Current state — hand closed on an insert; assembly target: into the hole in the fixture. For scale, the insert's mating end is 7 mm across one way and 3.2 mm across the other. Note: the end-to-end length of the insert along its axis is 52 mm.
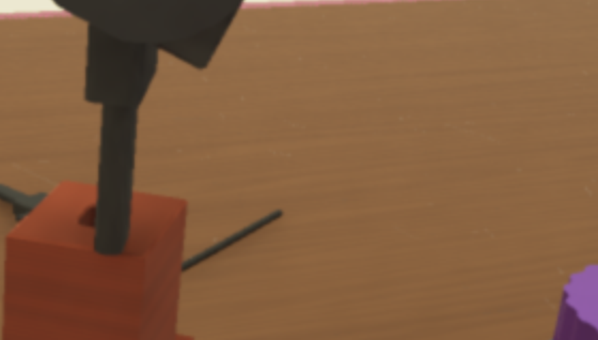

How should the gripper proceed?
Swing the insert's top 2.3° to the far side, pivoting on its tip. Twist it 6.9° clockwise, as seen from its top. Shift the insert 0.0014 m left and 0.0091 m to the far side. Then slide it straight in.
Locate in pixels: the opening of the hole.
(100, 215)
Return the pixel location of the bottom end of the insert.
(111, 243)
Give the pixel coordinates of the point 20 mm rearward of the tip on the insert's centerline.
(123, 65)
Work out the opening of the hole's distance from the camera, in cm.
15.4 cm
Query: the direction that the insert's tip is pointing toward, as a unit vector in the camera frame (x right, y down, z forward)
[-0.05, 0.90, 0.43]
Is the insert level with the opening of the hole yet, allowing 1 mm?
yes
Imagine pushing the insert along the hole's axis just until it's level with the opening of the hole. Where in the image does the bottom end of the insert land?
(111, 245)
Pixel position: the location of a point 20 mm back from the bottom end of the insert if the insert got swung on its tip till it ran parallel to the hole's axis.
(123, 63)
